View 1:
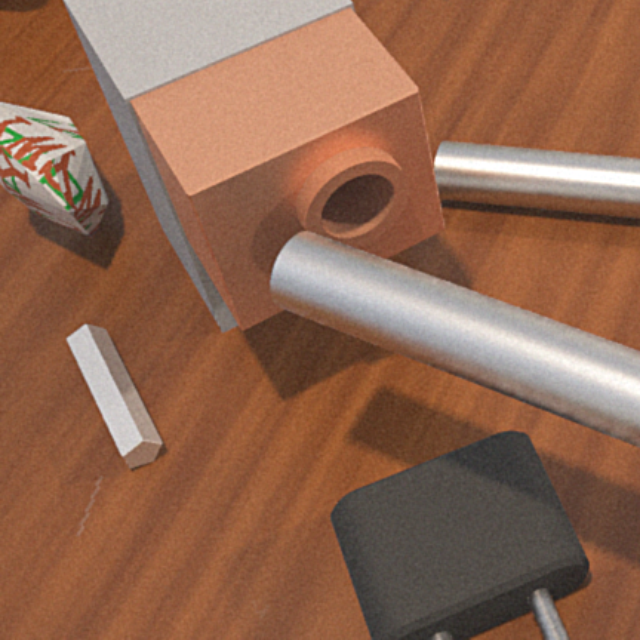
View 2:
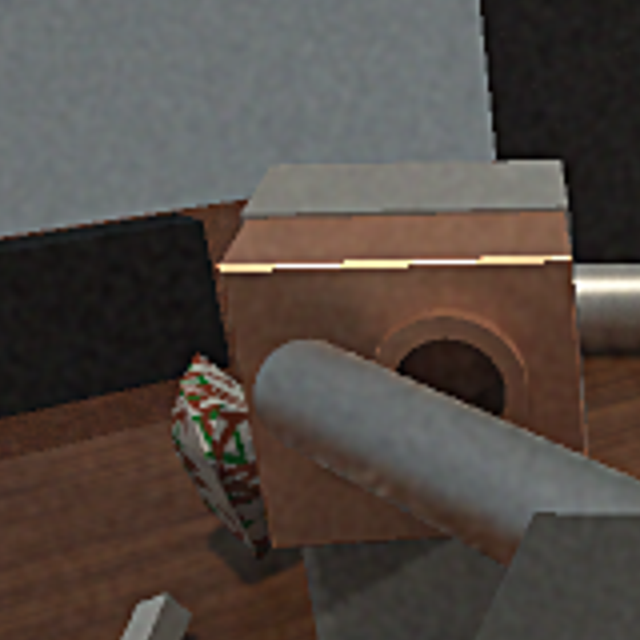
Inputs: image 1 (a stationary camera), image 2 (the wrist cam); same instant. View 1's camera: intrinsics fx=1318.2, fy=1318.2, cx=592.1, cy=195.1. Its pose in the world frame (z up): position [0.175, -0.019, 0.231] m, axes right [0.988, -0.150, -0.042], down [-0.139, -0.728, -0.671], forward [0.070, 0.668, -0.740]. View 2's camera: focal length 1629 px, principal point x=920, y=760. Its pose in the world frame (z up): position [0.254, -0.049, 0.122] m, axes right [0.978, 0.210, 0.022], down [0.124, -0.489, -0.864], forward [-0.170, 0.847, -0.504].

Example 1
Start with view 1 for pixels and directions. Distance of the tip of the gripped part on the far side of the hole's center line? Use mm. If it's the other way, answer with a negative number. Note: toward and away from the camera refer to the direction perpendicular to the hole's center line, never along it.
-7
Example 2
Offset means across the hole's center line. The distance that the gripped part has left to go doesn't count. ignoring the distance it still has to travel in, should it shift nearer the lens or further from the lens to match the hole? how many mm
further from the lens, 7 mm
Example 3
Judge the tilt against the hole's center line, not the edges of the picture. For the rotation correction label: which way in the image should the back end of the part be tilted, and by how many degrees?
Left, 30°
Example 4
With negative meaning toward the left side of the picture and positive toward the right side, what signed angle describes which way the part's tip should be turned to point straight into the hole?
+30°
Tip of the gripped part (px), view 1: x=295, y=269
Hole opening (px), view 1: x=358, y=206
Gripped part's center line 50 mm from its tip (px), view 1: x=554, y=366
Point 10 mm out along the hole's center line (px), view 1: x=383, y=240
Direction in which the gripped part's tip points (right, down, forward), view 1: [-0.89, -0.29, 0.34]
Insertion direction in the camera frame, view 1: [-0.55, -0.60, 0.58]
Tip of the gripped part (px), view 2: x=308, y=394
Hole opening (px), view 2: x=449, y=393
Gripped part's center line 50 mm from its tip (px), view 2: x=518, y=498
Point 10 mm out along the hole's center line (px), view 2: x=447, y=417
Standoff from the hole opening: 10 mm
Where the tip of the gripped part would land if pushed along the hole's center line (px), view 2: x=316, y=370
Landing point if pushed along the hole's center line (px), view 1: x=271, y=232
